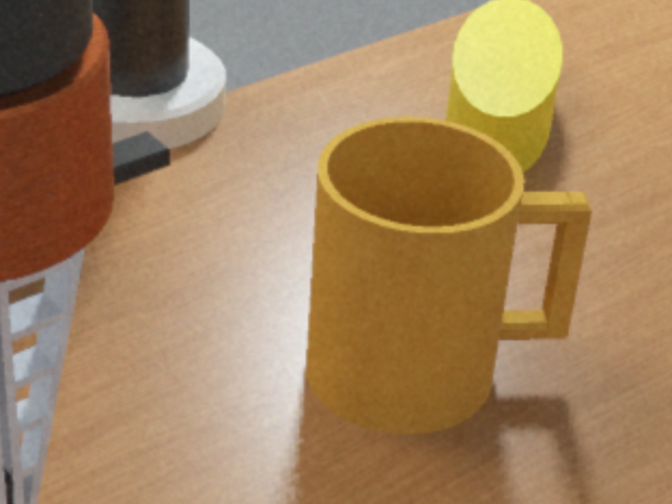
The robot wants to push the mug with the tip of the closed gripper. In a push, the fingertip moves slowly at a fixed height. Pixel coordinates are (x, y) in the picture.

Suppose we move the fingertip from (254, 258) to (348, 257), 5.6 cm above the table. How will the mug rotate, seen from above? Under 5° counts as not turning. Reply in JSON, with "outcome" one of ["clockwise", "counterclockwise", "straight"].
{"outcome": "straight"}

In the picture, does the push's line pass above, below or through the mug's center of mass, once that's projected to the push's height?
Through it

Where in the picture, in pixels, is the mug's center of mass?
(423, 287)

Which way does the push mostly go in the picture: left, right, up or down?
right
